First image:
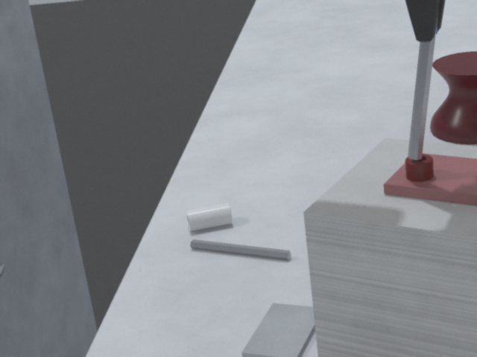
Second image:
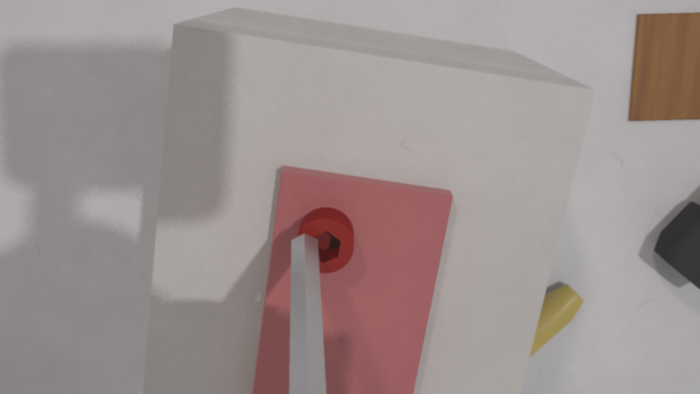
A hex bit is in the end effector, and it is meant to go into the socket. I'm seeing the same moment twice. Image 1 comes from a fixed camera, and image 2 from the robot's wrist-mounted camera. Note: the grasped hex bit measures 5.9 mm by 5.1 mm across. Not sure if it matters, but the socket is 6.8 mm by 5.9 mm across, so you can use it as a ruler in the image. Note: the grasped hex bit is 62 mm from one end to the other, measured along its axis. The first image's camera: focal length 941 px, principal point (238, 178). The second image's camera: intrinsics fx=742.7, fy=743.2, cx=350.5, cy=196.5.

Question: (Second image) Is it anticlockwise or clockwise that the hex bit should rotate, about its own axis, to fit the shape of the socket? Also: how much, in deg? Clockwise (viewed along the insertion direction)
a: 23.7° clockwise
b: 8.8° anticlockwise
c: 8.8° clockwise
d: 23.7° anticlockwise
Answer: c

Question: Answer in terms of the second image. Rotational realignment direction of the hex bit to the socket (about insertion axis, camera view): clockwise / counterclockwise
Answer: clockwise

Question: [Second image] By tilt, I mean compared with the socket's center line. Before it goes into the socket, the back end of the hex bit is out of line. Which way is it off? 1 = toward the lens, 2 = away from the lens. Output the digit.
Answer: 2

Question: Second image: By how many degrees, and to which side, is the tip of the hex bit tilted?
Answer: 5.0° to the left

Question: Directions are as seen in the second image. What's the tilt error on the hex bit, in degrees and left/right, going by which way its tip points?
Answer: 5.0° left

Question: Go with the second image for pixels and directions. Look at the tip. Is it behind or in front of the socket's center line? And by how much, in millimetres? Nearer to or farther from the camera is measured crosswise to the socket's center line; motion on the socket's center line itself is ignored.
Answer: 0.3 mm in front

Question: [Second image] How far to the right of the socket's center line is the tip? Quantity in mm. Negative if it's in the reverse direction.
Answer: -3.9

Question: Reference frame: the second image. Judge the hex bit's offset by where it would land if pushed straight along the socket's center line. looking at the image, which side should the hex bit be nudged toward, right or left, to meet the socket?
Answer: right
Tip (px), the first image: (414, 158)
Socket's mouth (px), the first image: (419, 158)
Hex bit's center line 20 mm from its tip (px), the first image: (419, 112)
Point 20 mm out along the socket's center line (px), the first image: (416, 113)
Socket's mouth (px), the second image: (324, 247)
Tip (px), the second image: (304, 245)
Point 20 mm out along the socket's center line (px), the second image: (320, 287)
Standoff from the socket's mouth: 1.8 mm
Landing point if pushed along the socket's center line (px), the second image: (305, 242)
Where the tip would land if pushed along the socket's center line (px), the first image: (414, 162)
